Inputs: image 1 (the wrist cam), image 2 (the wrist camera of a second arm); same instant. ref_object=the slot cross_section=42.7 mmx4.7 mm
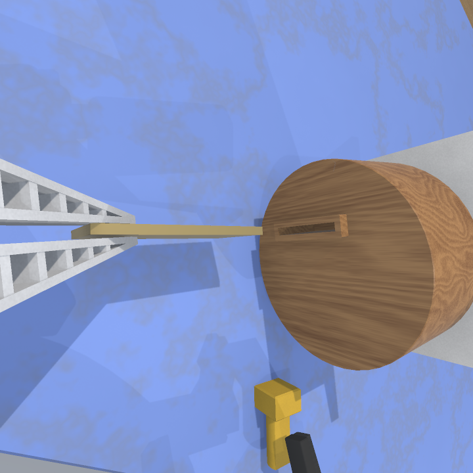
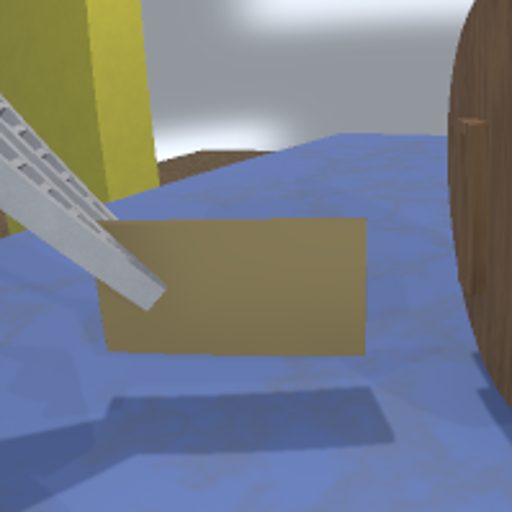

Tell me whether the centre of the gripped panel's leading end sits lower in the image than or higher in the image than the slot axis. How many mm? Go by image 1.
2.1 mm higher

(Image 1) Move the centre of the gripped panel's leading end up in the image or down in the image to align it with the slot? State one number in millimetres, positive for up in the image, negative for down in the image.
-2.1
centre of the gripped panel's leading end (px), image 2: (366, 288)
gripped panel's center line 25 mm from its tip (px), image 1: (199, 232)
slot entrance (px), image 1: (303, 229)
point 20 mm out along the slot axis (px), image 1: (276, 232)

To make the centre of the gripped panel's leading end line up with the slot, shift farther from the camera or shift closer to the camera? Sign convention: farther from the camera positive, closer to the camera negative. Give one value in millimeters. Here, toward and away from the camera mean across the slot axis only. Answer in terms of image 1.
-22.4

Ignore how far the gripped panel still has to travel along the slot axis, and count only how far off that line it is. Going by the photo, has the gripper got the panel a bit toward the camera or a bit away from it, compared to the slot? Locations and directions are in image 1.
A bit away from the camera, 22.4 mm.
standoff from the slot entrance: 29.1 mm
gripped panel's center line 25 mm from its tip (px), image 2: (280, 289)
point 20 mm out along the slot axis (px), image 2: (395, 214)

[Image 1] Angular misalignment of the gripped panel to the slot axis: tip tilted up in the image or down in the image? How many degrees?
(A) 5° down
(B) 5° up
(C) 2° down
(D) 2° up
A
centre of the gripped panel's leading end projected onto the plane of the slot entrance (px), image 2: (462, 278)
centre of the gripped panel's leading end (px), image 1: (238, 233)
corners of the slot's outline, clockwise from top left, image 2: (460, 132), (465, 135), (466, 280), (461, 275)
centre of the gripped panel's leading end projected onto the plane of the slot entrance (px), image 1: (276, 228)

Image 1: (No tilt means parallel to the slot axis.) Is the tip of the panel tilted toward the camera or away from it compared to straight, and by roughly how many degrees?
Away from the camera, 3°

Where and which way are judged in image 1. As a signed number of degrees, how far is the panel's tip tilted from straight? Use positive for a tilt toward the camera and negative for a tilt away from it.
-3°
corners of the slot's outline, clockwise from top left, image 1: (277, 228), (334, 222), (335, 231), (278, 235)
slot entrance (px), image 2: (464, 208)

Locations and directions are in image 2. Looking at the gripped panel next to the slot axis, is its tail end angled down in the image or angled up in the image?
up

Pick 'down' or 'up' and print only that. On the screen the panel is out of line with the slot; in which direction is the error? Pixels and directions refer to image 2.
down
